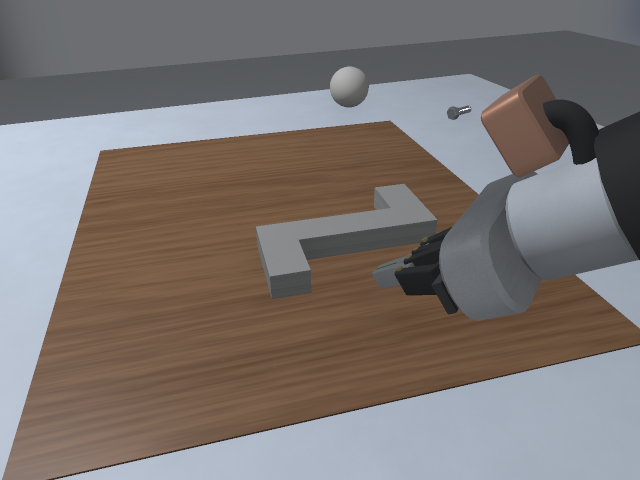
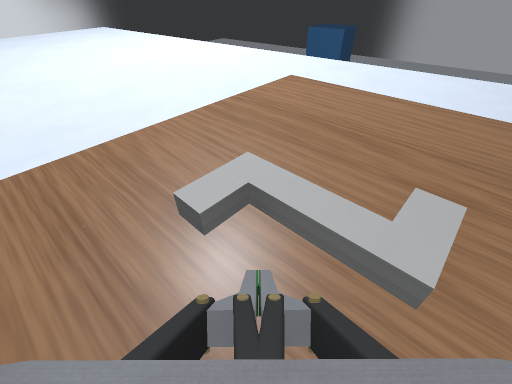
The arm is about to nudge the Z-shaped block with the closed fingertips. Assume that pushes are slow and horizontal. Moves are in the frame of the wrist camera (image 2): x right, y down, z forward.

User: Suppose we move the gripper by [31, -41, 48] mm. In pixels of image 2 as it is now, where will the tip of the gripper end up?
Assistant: [301, 200]

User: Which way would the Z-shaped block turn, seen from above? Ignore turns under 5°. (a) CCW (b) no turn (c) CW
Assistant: c
